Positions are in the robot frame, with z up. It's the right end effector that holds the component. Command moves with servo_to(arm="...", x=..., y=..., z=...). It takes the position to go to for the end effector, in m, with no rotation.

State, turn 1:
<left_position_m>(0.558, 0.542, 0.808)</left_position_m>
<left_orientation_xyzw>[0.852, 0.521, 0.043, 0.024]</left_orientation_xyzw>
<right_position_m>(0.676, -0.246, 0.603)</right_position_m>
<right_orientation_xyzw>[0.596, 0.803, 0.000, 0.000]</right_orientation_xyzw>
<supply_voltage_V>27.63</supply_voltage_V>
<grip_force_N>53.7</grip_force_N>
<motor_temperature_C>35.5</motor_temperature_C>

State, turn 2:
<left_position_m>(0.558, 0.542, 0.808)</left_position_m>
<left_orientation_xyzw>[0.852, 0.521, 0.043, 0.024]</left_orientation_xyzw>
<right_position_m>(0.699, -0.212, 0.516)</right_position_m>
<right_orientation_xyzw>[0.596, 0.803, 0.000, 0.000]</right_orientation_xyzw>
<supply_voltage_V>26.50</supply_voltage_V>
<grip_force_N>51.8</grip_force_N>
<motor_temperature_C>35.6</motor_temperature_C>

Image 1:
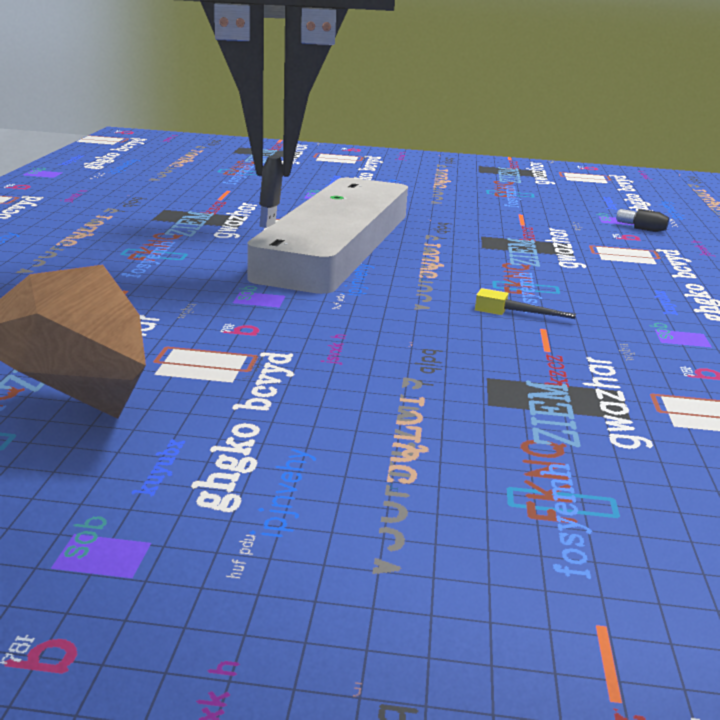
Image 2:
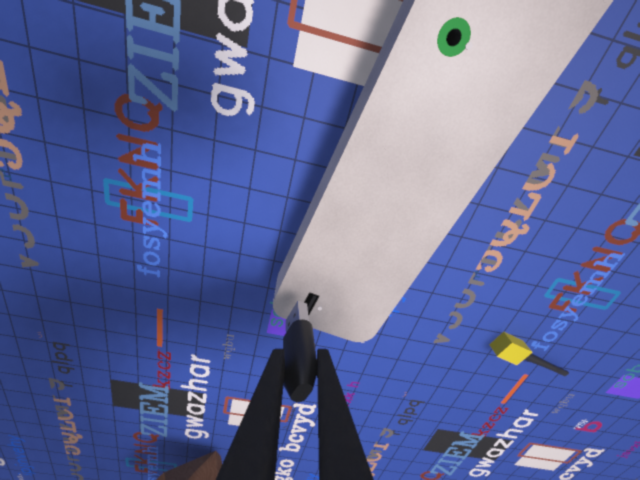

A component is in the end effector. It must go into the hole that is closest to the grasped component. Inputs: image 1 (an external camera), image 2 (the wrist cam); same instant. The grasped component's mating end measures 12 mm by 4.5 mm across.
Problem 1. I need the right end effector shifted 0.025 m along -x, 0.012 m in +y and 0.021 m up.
servo_to(arm="right", x=0.674, y=-0.200, z=0.537)

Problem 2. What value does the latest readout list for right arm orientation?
[0.596, 0.803, 0.000, 0.000]
